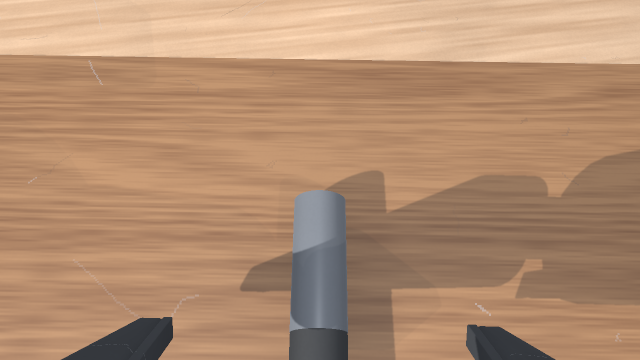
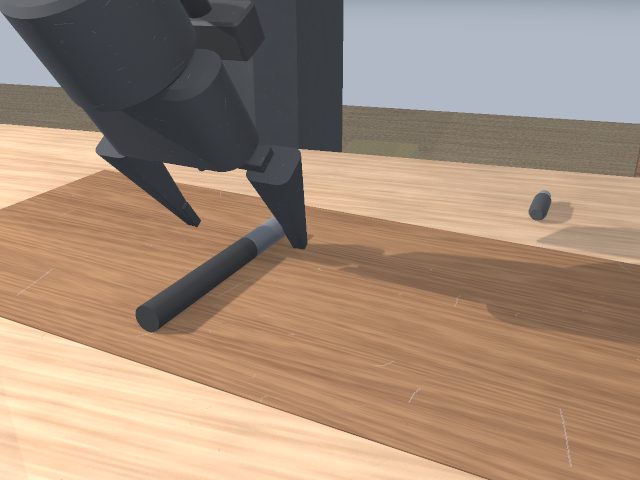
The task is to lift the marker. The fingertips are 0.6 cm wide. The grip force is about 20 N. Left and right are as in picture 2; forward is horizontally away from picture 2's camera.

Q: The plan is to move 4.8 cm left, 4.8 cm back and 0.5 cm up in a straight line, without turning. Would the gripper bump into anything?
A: No.
